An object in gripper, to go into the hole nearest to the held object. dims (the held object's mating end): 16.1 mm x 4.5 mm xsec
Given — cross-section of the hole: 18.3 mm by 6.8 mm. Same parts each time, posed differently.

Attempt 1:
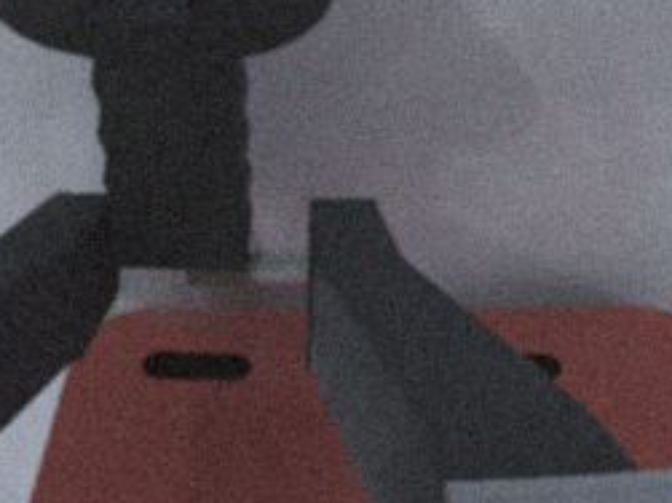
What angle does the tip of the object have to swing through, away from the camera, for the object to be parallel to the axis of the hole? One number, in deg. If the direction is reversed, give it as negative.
0
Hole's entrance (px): (196, 366)
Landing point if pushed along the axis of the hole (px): (196, 366)
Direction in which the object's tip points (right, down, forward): [0.03, 0.89, 0.46]

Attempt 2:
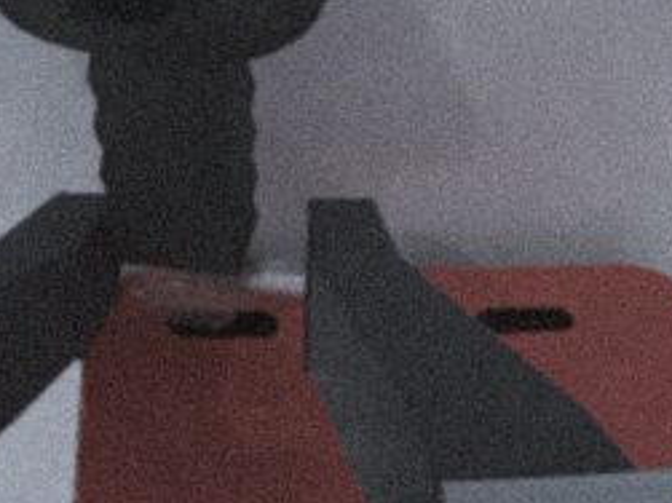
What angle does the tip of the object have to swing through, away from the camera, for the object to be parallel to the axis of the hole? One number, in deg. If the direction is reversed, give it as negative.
-2
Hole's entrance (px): (223, 323)
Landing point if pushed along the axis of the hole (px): (192, 322)
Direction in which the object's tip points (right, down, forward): [0.03, 0.89, 0.46]

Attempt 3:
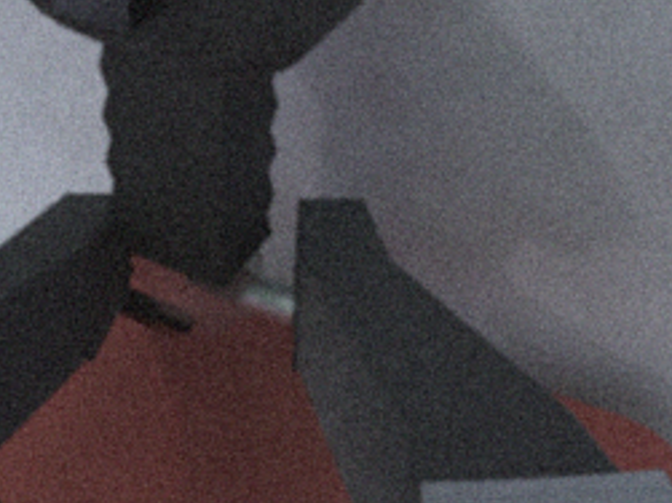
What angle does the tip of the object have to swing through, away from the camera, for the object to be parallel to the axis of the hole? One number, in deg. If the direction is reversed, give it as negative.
-2
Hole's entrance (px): (146, 309)
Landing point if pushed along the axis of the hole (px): (195, 332)
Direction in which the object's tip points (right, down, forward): [-0.02, 0.88, 0.48]

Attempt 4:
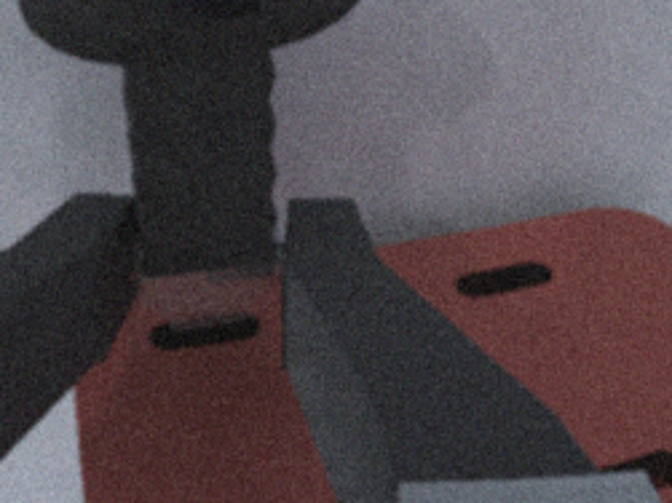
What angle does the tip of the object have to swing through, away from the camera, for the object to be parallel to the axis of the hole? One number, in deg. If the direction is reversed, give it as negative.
-1
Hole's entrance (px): (204, 331)
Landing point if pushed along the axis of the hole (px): (210, 331)
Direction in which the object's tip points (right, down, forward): [0.03, 0.89, 0.46]

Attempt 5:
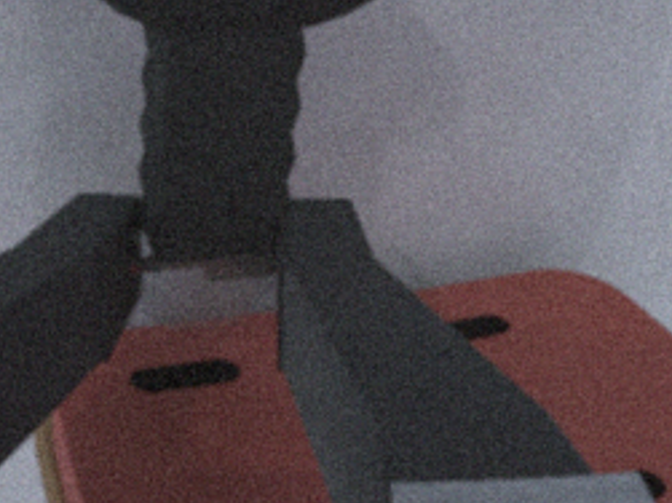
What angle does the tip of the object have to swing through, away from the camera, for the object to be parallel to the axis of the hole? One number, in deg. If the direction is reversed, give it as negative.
0
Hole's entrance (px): (185, 375)
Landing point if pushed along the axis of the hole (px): (200, 371)
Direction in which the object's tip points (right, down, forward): [-0.07, 0.95, 0.32]

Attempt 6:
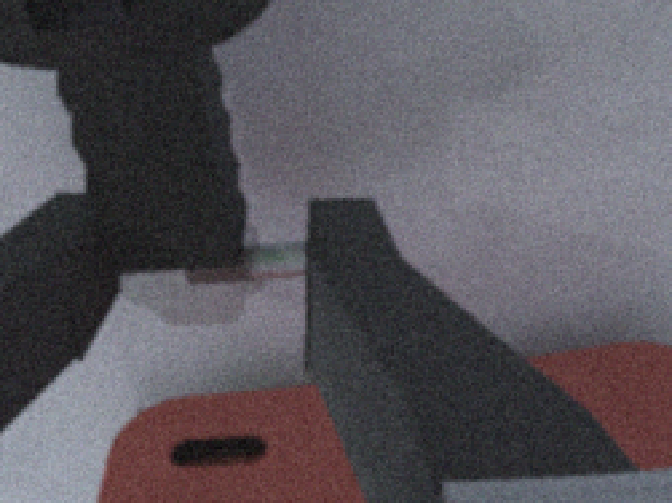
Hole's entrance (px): (217, 451)
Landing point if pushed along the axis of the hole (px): (244, 450)
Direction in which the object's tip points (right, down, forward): [0.16, 0.88, 0.45]

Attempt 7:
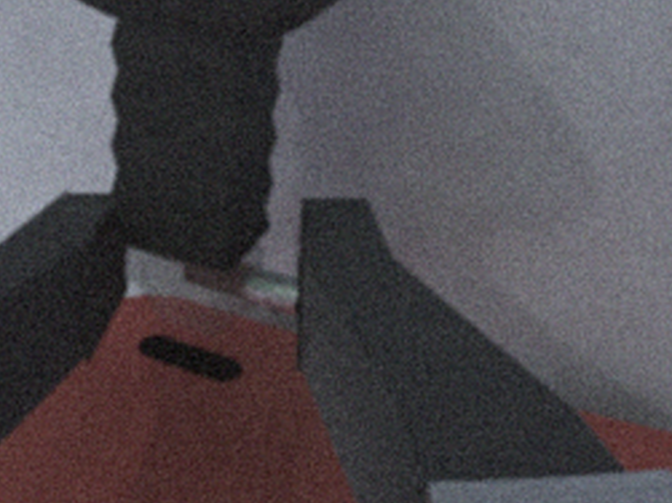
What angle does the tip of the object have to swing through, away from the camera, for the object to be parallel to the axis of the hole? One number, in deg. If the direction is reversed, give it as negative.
0
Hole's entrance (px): (189, 357)
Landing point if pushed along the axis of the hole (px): (188, 358)
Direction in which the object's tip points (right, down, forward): [-0.05, 0.94, 0.34]
